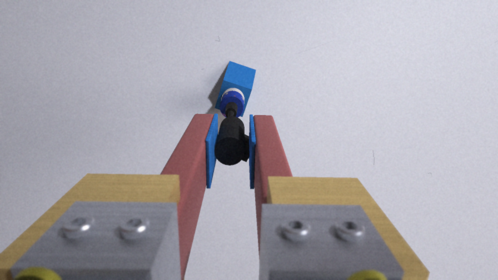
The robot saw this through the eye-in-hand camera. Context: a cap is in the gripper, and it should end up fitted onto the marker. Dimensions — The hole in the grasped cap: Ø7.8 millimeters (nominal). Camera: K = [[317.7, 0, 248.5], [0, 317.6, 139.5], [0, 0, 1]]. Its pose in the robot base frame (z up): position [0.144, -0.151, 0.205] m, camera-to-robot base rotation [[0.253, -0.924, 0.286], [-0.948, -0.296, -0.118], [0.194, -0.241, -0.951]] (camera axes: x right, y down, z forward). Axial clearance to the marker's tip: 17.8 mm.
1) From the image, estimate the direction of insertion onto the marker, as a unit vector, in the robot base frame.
[0.57, 0.00, -0.82]
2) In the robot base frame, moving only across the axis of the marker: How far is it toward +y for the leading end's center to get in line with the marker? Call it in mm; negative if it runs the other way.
1.6
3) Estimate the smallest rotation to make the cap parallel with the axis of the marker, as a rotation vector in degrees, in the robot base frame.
[0, 0, 0]
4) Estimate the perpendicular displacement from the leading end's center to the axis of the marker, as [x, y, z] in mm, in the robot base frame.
[-0.5, 1.6, -0.3]
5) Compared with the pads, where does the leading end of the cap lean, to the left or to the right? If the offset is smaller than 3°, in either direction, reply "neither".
neither
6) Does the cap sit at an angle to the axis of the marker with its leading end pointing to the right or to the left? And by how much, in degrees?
0°
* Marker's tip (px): (230, 118)
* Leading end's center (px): (232, 127)
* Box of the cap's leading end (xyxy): [220, 116, 244, 139]
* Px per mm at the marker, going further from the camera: 1.8
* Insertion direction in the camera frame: [-0.02, -0.33, 0.94]
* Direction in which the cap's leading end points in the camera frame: [-0.02, -0.33, 0.94]
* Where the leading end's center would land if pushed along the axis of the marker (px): (233, 118)
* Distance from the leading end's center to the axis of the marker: 1.7 mm
